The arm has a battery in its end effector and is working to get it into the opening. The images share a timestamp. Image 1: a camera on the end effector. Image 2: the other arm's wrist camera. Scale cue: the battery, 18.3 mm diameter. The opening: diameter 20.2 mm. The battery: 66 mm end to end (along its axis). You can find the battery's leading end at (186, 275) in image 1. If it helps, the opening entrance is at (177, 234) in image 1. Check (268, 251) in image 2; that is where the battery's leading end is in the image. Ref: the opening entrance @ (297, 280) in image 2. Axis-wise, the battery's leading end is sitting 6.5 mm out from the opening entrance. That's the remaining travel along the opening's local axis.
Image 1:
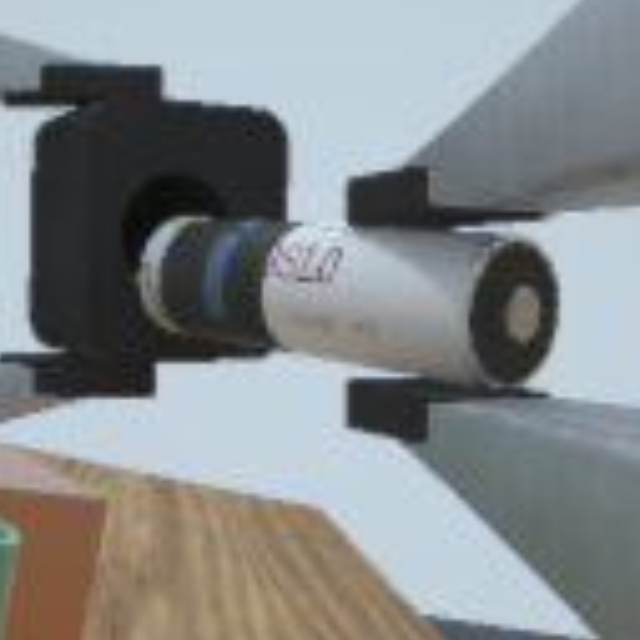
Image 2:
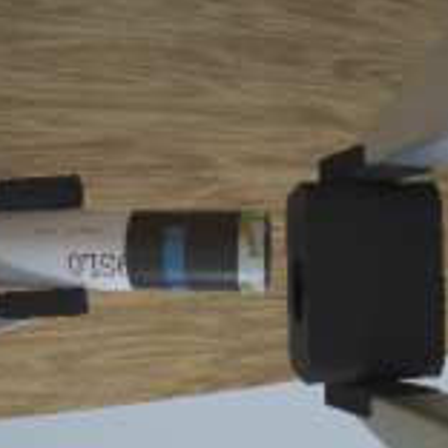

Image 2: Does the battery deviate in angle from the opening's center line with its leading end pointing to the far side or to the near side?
near side
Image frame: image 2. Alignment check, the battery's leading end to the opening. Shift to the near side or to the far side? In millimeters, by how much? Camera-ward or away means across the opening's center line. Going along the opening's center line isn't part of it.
far side, 1.3 mm
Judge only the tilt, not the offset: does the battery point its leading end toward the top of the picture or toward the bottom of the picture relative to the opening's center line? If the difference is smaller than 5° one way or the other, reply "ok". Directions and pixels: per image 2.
ok
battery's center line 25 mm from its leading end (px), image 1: (290, 287)
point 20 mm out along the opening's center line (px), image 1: (237, 232)
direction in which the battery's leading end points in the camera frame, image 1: [-0.64, -0.11, 0.76]
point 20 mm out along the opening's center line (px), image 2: (207, 282)
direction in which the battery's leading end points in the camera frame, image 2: [1.00, 0.02, -0.05]
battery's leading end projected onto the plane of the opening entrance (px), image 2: (297, 250)
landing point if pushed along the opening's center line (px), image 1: (169, 274)
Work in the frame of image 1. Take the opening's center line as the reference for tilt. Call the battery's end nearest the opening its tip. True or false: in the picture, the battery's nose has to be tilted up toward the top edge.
False
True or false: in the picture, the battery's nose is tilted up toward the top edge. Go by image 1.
True
